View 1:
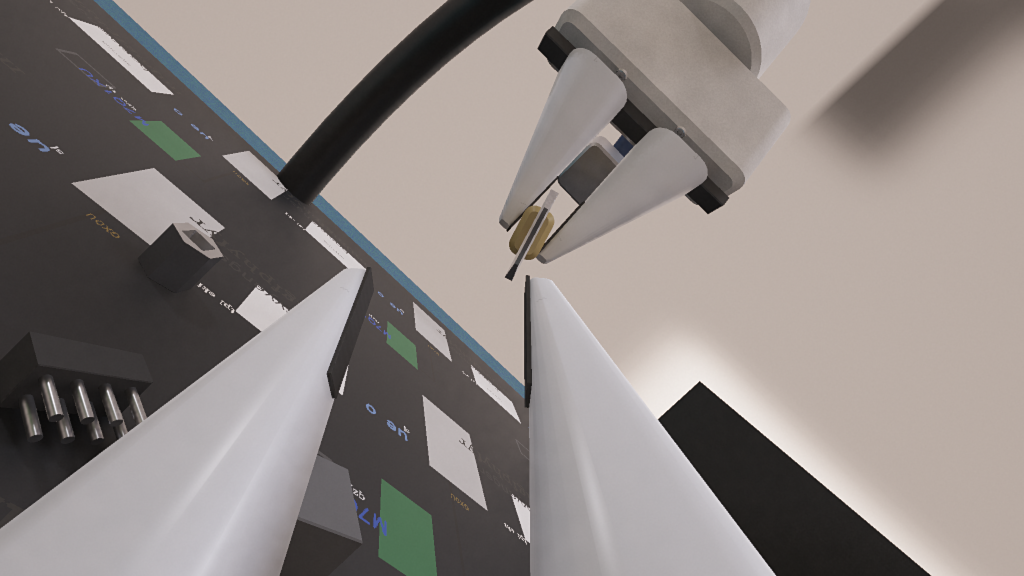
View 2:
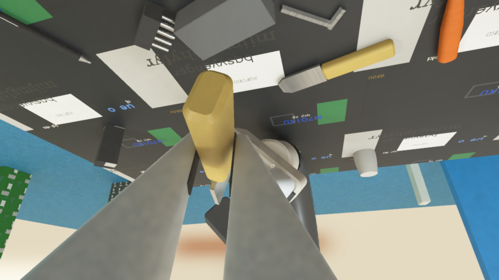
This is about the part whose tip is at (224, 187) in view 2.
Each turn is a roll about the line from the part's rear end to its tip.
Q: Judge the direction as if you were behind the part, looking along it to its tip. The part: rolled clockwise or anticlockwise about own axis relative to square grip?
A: Clockwise

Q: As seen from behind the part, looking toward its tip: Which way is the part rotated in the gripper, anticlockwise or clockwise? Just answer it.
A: Clockwise

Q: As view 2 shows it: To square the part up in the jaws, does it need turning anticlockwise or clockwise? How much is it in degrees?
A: Anticlockwise, 15 degrees
